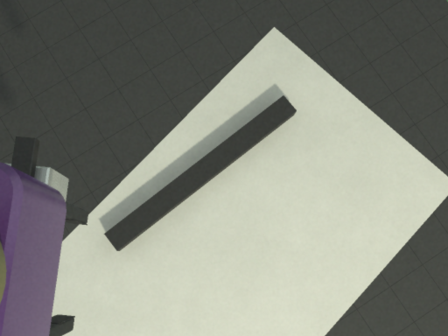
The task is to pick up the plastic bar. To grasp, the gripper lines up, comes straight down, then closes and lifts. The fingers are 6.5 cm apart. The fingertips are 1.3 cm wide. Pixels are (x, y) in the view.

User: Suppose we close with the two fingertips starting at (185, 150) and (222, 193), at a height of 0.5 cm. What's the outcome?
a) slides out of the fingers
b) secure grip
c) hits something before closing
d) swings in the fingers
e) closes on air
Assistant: b
